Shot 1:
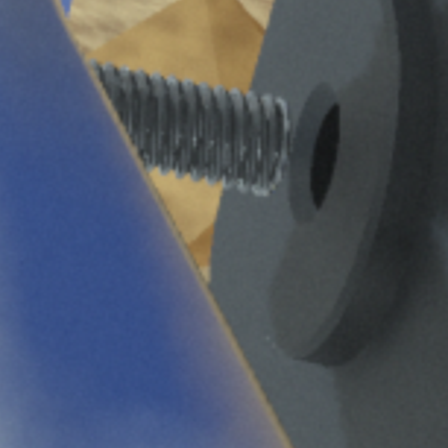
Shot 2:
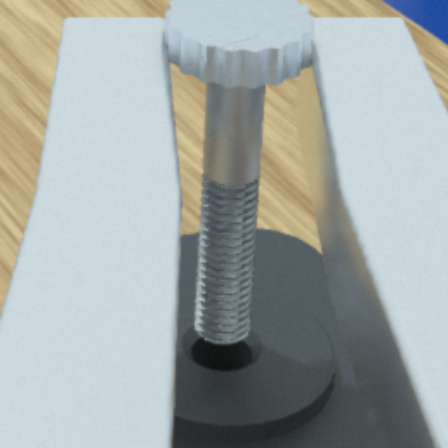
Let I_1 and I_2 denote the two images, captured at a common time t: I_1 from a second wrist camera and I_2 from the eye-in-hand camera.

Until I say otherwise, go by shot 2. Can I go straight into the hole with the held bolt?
Yes. It's lined up and straight, so push it straight in.
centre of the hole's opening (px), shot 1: x=313, y=153
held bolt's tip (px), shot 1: x=275, y=147
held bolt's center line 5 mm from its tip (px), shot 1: x=176, y=127
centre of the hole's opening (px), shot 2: x=221, y=345
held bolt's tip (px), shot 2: x=222, y=328
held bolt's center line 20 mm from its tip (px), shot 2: x=233, y=131
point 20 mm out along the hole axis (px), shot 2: x=232, y=150
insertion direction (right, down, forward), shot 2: [-0.01, 0.92, 0.40]
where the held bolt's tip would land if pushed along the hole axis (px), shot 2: x=221, y=345
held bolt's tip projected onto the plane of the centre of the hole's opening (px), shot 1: x=313, y=155
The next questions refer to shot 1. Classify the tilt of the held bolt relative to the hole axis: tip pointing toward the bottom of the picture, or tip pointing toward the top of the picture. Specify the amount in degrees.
0.0 deg
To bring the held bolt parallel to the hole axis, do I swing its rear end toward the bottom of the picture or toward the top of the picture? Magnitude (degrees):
0.0 deg
